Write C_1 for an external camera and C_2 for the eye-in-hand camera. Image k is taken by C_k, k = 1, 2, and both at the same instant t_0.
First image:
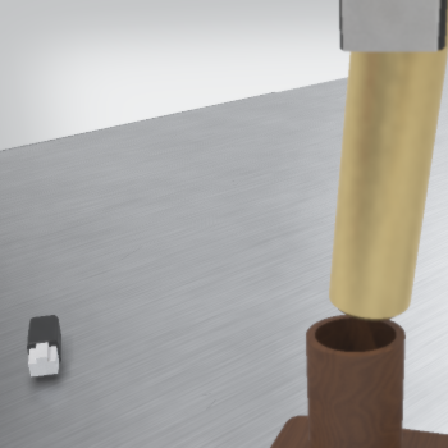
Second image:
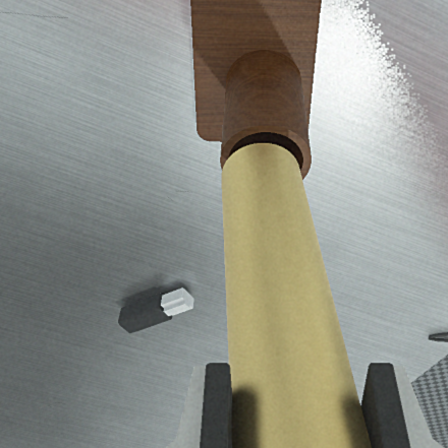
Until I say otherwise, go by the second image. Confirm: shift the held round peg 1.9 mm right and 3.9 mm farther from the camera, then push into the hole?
Not yet. Swing the held round peg's rear end 5° left and 7° farther from the camera, pivoting on its tip. Then make that move, and slide it straight in.
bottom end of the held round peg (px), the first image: [368, 303]
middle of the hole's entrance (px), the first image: [355, 334]
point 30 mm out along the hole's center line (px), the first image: [355, 243]
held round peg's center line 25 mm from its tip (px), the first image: [377, 229]
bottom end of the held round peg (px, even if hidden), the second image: [260, 172]
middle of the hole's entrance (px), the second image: [265, 161]
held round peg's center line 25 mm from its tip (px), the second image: [267, 223]
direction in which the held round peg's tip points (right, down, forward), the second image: [-0.07, -0.48, 0.87]
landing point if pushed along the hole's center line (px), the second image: [260, 153]
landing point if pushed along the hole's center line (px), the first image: [368, 332]
